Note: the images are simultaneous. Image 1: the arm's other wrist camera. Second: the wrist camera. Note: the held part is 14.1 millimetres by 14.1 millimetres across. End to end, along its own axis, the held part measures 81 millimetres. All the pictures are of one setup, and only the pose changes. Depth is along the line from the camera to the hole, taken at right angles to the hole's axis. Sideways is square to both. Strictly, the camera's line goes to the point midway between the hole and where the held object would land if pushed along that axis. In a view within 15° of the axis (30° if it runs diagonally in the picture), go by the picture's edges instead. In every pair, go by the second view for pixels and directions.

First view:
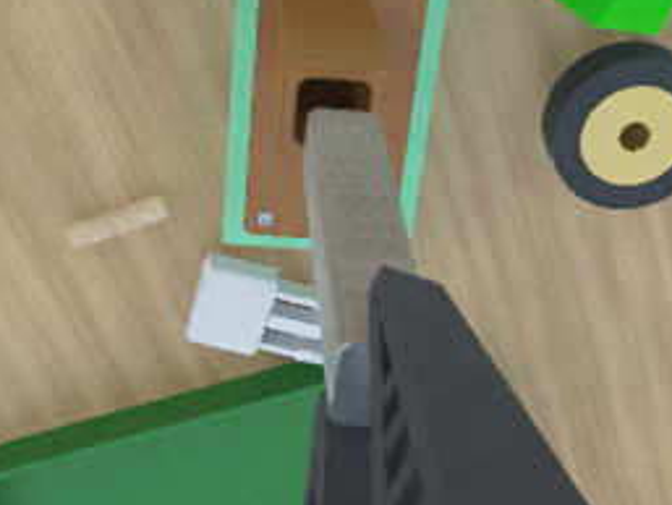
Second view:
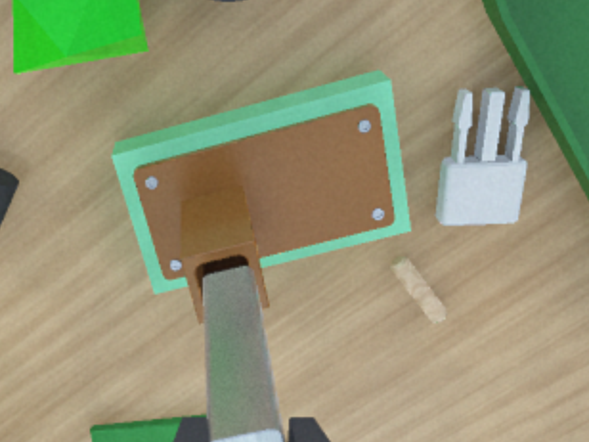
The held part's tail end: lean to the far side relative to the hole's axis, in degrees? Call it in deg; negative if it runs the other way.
-1

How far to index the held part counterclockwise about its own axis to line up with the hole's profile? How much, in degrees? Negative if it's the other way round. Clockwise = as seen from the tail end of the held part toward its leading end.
1

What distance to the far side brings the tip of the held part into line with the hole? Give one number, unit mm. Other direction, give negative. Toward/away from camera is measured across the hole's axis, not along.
1.5

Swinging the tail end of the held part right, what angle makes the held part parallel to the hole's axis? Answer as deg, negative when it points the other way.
0

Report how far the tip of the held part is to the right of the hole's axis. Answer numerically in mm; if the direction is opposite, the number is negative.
1.3

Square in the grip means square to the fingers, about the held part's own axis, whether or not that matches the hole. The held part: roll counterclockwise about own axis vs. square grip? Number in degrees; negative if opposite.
14

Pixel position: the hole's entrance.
(225, 283)

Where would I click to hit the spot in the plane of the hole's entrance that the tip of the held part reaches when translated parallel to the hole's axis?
(230, 278)

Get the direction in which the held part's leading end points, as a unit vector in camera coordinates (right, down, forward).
[0.01, -0.49, 0.87]

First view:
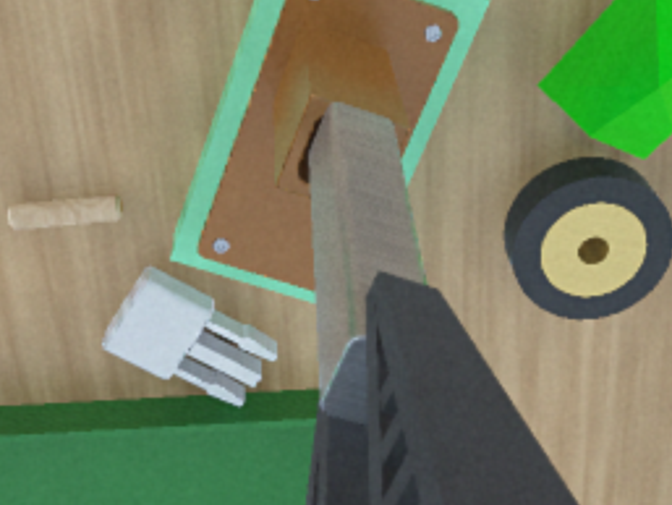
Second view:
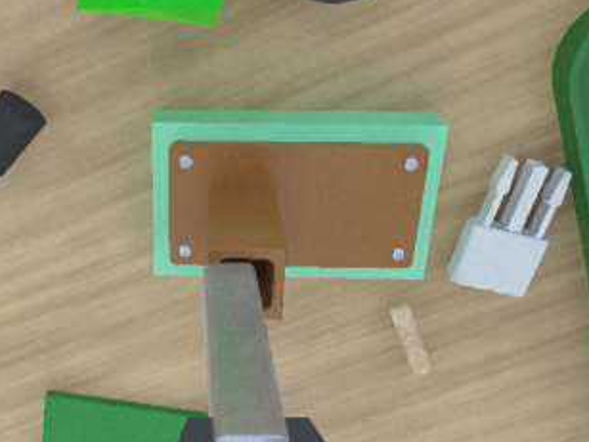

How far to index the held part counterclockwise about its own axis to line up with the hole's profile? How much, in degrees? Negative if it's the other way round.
0

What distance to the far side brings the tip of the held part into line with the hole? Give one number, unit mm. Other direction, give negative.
0.5

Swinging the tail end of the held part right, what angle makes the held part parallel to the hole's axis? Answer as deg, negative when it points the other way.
-2

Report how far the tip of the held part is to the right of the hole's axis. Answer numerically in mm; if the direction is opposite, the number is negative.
-4.6

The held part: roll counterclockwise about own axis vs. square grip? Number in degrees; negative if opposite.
0

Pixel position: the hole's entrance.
(245, 285)

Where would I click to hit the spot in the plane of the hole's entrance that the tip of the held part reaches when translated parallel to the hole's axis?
(228, 284)

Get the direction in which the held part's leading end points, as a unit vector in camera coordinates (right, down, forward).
[0.00, -0.51, 0.86]

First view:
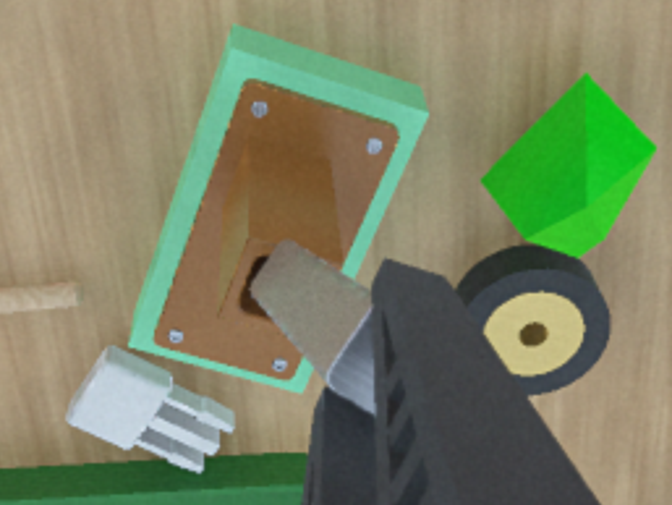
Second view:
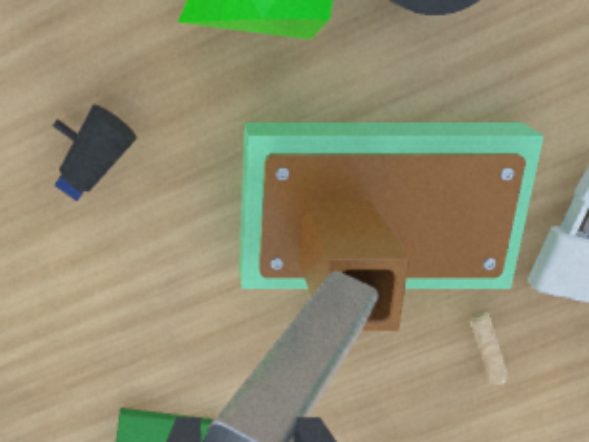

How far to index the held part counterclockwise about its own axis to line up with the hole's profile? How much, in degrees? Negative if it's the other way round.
17

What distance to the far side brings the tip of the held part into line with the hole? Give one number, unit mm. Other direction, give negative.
3.4

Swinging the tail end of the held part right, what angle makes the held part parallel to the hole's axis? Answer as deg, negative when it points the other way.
22

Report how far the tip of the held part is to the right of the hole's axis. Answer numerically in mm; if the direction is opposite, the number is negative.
-5.1

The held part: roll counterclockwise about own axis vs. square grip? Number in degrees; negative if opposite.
-17

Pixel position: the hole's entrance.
(365, 296)

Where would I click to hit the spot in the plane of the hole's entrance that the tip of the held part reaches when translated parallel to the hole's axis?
(342, 293)

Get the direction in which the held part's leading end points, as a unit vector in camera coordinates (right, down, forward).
[0.42, -0.45, 0.79]
